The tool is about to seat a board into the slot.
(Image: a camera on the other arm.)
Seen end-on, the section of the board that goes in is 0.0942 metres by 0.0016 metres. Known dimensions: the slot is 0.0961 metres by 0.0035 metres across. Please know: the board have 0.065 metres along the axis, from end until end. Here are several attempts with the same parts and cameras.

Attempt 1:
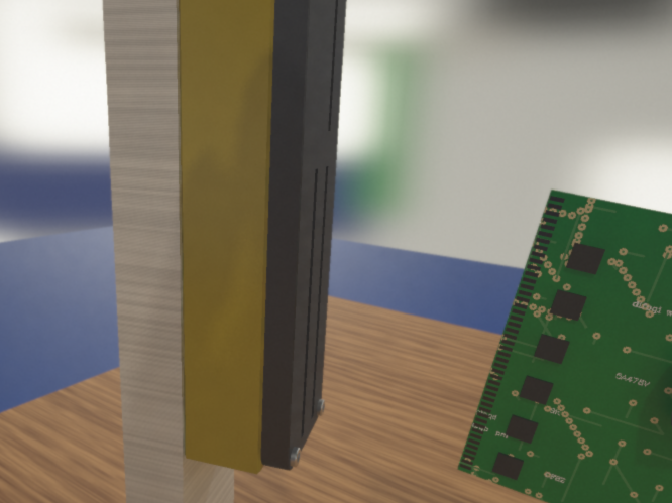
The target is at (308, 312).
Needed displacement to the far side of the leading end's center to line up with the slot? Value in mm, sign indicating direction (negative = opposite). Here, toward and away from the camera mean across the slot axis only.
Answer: 3.0
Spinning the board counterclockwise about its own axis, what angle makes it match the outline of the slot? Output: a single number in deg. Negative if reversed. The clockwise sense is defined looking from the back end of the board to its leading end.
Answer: -1
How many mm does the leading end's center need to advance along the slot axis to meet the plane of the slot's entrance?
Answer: 60.8 mm

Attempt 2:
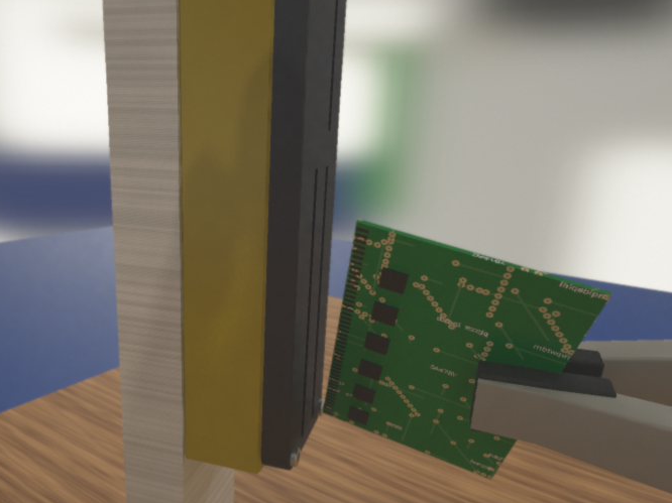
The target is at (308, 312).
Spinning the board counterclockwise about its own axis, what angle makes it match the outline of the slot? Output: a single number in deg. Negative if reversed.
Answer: -26
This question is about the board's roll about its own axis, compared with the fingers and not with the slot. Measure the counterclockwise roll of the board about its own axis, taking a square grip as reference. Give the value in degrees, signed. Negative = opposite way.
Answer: 19
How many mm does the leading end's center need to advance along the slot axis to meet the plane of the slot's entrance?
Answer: 10.5 mm

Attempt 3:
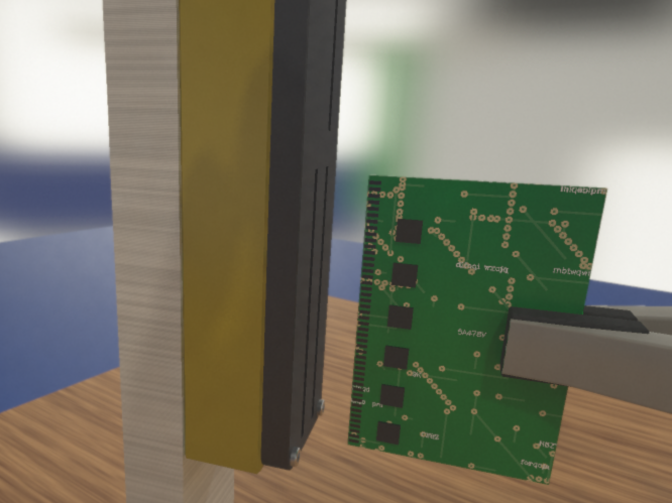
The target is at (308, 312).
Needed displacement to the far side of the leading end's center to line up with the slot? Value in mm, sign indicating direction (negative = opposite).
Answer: 0.0
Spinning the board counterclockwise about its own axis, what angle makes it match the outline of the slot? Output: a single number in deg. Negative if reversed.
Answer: 0
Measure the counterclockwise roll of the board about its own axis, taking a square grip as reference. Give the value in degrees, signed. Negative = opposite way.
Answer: 0
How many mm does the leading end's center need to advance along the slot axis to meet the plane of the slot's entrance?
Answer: 16.8 mm

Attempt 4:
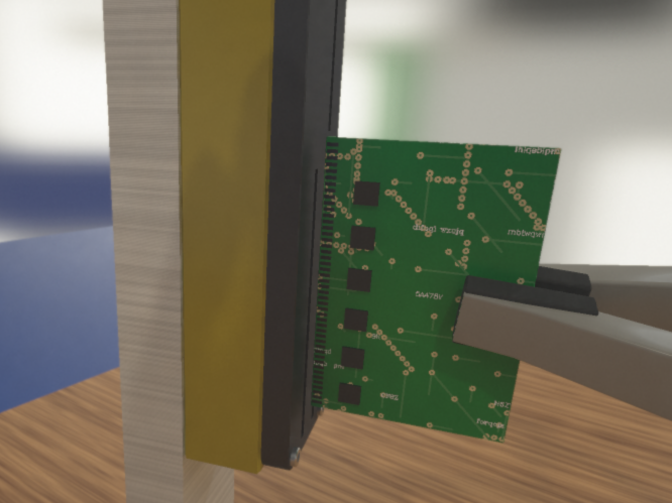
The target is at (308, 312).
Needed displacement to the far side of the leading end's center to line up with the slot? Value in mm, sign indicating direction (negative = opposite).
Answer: 3.1
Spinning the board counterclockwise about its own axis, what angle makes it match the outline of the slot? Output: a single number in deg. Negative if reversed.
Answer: -3
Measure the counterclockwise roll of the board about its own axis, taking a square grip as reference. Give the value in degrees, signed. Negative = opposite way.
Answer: -12
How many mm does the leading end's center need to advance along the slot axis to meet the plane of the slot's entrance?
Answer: 2.6 mm

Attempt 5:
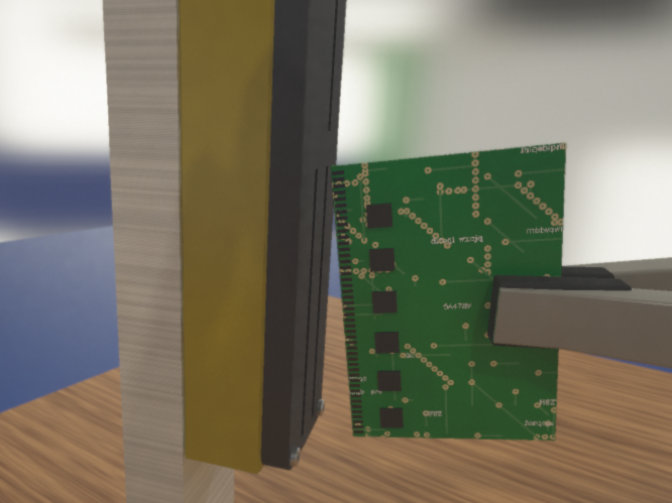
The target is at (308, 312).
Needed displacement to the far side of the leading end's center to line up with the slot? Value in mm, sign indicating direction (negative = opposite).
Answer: 3.2
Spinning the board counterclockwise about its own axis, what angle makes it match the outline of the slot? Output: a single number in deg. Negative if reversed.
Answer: -3
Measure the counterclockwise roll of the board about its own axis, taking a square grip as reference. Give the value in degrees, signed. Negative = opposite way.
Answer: -1
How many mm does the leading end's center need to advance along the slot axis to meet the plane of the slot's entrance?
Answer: 12.0 mm

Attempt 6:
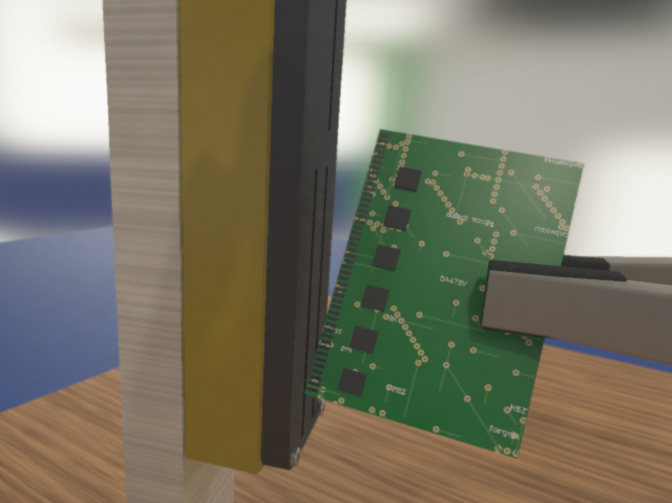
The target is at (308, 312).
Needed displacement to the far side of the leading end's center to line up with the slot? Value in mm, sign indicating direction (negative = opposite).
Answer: 0.4
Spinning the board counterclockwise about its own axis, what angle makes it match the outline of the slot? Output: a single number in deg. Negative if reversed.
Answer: 28
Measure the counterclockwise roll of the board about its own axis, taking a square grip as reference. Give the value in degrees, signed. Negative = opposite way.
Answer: -28
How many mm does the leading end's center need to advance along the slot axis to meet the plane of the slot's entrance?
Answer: 9.7 mm

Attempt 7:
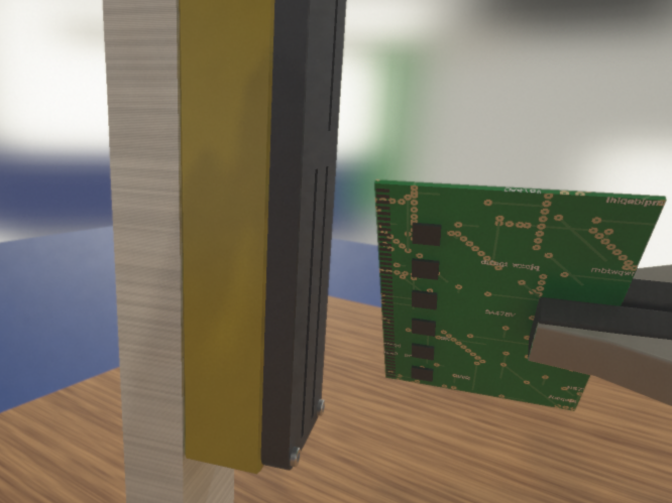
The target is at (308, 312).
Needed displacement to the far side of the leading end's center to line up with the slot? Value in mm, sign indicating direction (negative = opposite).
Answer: 2.6
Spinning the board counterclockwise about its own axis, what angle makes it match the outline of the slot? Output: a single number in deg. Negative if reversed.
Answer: -34
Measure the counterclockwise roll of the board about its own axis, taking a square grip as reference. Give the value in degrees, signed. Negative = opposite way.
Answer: 0
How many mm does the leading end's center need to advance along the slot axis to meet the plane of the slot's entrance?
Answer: 23.8 mm

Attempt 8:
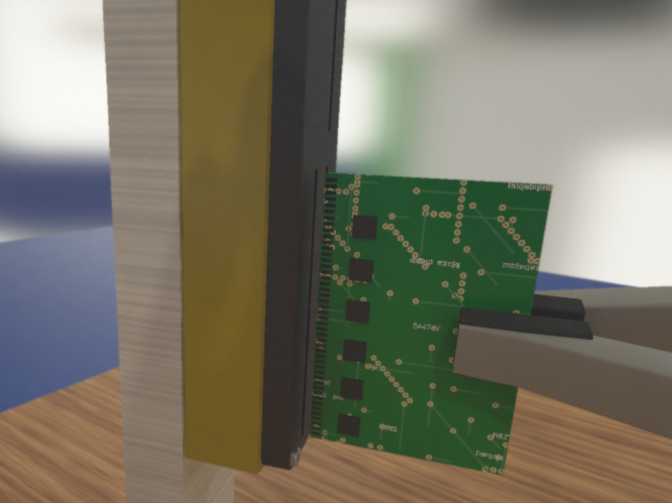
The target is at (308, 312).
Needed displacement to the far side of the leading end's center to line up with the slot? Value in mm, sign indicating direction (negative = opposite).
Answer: 0.1
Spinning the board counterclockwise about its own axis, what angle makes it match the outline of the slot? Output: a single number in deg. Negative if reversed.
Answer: 0
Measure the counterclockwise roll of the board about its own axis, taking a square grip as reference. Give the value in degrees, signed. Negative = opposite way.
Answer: -12
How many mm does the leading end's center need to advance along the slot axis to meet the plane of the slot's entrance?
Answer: 3.0 mm
